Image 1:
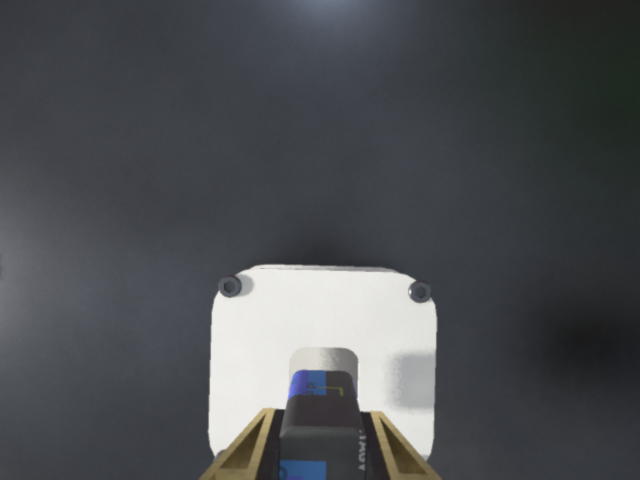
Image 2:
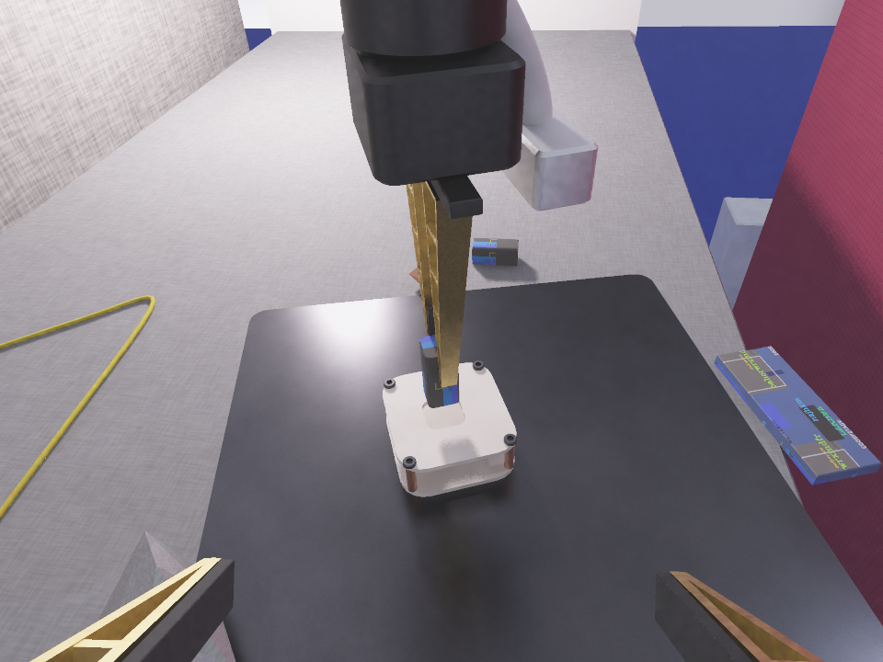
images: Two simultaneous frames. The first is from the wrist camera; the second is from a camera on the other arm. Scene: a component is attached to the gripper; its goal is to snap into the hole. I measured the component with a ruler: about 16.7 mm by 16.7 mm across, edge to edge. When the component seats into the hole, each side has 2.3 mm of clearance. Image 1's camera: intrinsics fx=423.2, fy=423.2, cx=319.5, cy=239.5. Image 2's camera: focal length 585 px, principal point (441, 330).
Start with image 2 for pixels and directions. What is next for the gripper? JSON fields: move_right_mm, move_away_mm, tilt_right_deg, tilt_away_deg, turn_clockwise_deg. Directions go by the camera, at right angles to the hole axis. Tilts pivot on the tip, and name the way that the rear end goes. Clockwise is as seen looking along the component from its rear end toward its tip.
{"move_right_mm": 0.7, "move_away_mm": -0.5, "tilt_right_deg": 0, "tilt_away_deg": 0, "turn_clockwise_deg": 0}
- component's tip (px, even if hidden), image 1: (321, 400)
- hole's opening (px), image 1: (323, 382)
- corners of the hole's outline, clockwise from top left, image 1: (289, 346), (360, 348), (358, 418), (287, 416)
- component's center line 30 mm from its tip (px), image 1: (321, 456)
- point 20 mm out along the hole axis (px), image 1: (324, 408)
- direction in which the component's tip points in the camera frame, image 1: [0.00, 0.00, 1.00]
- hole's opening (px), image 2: (443, 412)
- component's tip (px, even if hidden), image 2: (441, 395)
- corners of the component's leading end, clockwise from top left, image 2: (423, 387), (452, 381), (459, 402), (430, 409)
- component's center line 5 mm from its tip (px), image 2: (440, 388)
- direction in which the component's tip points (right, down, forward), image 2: [0.04, 0.76, 0.65]
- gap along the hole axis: 13.3 mm
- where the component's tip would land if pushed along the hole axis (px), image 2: (442, 411)
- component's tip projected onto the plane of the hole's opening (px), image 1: (321, 384)
